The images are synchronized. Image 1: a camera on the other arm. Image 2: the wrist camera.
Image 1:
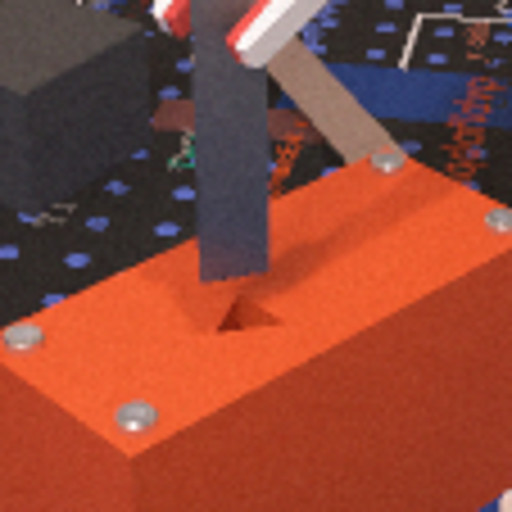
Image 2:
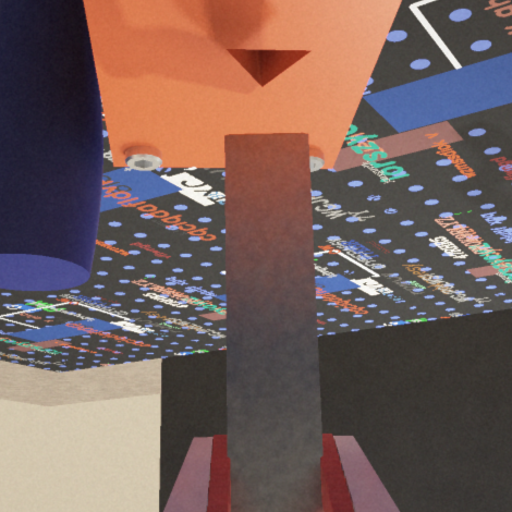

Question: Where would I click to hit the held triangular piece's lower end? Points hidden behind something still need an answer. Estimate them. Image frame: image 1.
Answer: (229, 268)
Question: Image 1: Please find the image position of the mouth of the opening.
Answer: (246, 316)
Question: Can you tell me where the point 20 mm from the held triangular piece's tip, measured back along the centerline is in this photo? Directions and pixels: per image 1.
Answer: (226, 156)
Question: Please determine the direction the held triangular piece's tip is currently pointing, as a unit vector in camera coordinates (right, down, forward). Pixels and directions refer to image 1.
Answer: [0.00, 0.89, 0.45]
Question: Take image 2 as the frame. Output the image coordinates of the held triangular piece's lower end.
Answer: (265, 142)
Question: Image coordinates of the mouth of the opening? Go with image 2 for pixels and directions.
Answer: (266, 62)
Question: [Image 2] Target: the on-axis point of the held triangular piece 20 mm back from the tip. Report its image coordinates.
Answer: (269, 282)
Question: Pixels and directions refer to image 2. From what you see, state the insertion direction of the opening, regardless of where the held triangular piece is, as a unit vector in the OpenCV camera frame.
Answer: [-0.01, -0.94, 0.33]
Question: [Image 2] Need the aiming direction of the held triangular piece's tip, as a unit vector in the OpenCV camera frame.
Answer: [-0.01, -0.94, 0.33]
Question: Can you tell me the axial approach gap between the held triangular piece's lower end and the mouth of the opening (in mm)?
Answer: 10.5
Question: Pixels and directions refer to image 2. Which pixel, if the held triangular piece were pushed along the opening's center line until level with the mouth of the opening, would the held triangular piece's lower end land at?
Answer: (264, 75)
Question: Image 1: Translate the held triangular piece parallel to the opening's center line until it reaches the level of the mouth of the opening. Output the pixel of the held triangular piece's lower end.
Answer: (230, 325)
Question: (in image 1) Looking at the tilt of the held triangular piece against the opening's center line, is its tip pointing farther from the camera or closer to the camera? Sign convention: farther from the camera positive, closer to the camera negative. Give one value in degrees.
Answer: 0
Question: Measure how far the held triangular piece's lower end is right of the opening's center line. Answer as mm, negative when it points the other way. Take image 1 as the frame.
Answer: -2.6
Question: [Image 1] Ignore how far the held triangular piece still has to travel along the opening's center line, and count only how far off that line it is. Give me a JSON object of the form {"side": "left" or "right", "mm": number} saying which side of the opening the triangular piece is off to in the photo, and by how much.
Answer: {"side": "left", "mm": 2.6}
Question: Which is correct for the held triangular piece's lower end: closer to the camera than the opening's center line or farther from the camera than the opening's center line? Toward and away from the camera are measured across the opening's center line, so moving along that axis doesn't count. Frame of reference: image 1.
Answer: closer
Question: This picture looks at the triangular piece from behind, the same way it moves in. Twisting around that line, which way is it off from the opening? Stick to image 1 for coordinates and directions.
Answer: Counterclockwise.
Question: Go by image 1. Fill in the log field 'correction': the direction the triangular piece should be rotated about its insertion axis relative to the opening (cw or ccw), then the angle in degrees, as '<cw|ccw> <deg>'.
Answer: cw 4
